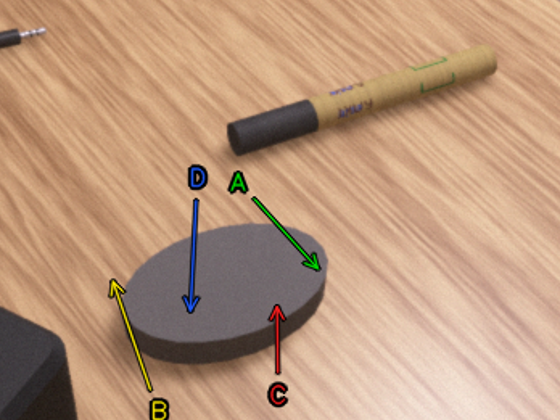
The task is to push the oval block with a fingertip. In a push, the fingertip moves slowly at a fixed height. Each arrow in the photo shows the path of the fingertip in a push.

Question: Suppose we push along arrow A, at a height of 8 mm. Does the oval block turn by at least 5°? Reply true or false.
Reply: true
